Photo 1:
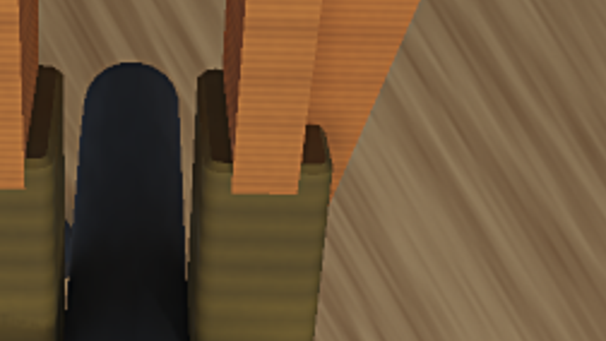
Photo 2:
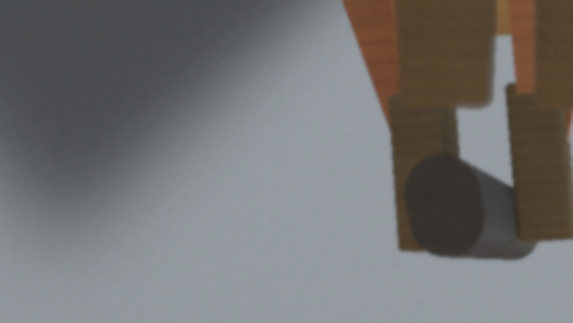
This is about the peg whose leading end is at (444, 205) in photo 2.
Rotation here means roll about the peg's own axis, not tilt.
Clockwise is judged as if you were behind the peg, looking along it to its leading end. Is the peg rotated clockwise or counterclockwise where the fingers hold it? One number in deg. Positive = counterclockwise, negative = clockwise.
-6
